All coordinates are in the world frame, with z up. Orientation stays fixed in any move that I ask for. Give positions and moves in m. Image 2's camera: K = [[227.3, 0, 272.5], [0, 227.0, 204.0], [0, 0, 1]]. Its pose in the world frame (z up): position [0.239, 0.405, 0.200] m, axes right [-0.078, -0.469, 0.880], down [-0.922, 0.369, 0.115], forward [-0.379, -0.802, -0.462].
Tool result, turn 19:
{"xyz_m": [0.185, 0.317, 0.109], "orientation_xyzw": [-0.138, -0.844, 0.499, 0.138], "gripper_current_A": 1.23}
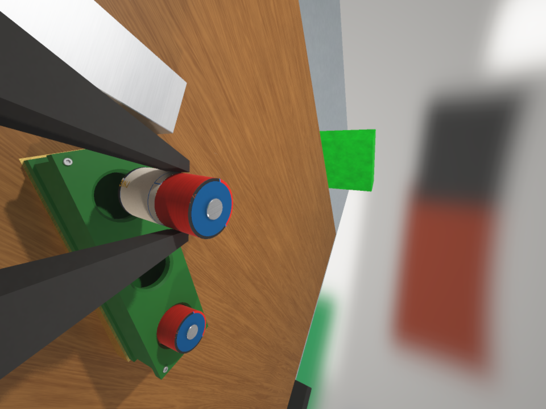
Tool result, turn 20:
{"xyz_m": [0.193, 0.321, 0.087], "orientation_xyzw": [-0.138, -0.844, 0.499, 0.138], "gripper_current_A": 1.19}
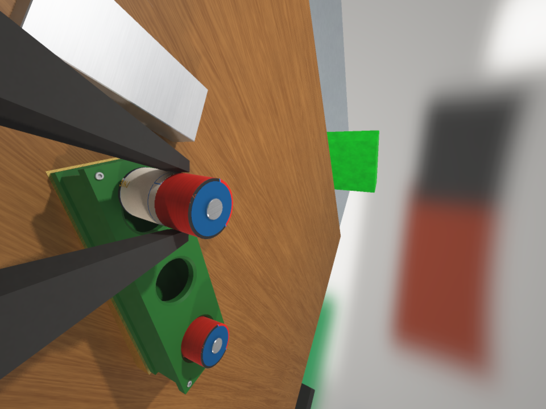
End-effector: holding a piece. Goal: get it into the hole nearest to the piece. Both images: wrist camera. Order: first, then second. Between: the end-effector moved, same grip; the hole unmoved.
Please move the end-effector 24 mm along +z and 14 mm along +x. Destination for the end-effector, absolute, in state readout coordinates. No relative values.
[0.207, 0.321, 0.111]

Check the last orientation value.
[-0.138, -0.844, 0.499, 0.138]
